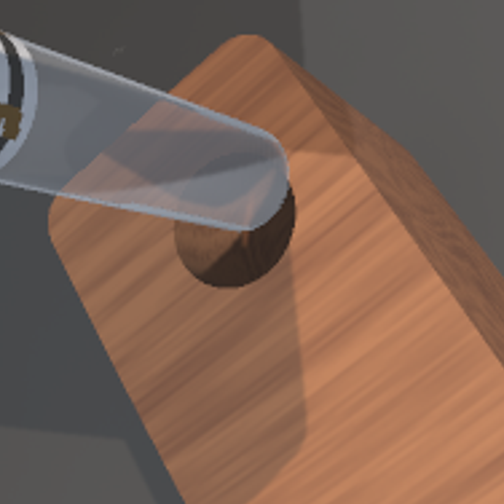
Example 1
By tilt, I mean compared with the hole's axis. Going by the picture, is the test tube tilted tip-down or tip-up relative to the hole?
tip-up
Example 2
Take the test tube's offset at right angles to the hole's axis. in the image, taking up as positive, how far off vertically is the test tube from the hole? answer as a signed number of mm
+4.4 mm
